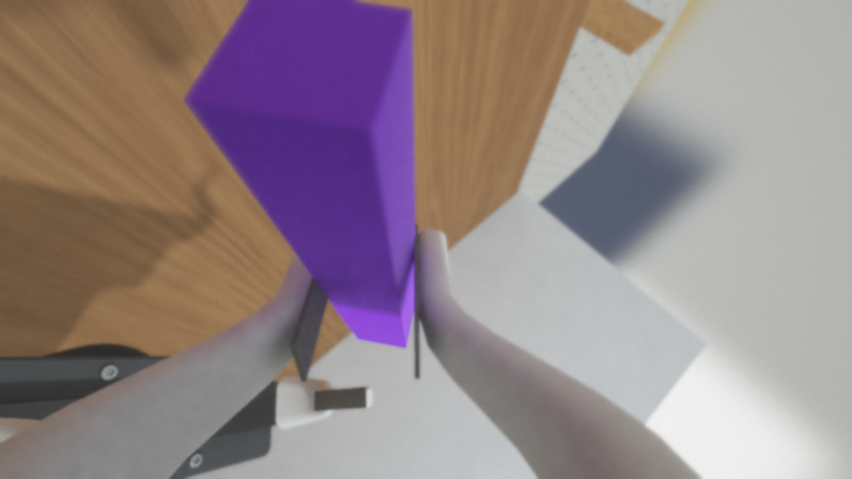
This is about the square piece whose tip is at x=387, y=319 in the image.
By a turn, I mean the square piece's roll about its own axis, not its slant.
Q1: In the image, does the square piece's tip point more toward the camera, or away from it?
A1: Away
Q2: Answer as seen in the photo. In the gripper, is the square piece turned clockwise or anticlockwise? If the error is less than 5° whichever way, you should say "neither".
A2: Clockwise
